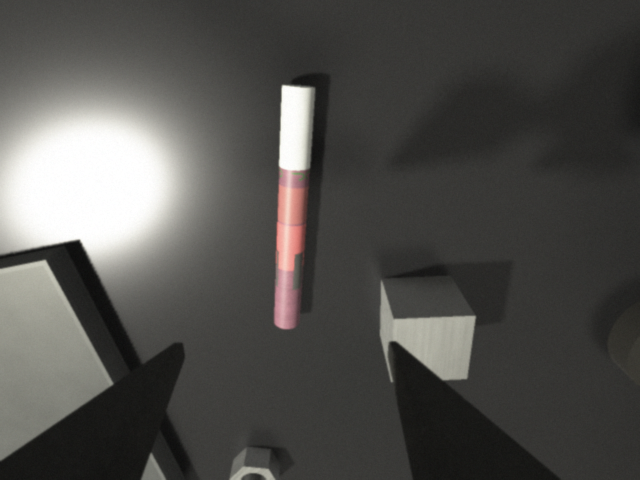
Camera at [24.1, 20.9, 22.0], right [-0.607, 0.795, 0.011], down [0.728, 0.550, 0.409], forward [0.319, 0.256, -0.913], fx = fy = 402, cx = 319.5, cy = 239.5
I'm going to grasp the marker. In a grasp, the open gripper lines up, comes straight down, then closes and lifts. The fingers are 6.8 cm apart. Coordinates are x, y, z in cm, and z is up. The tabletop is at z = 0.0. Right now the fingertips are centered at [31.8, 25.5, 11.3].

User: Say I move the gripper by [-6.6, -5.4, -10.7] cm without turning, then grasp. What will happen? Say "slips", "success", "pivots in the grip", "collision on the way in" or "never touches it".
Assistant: never touches it
